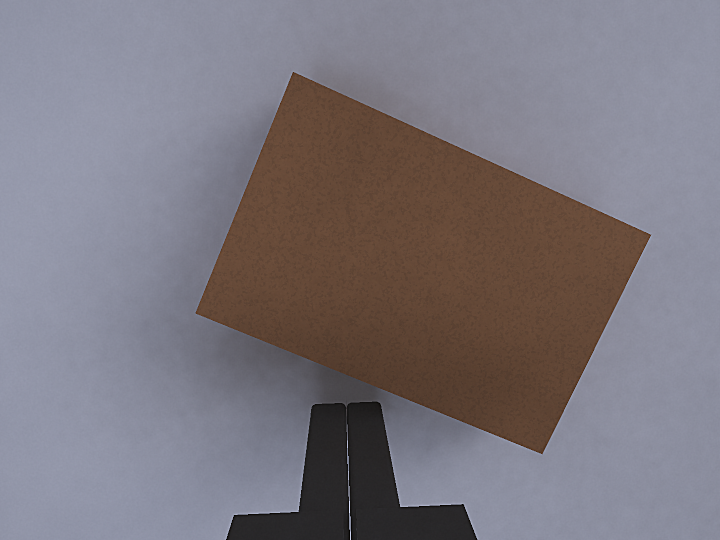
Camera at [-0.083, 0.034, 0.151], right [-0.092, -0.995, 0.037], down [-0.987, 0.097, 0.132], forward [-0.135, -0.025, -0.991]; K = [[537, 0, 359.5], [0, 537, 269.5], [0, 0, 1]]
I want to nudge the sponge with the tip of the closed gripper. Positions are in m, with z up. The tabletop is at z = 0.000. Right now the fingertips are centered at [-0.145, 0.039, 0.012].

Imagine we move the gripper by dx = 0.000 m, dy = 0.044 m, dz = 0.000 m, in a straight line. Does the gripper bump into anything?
No.
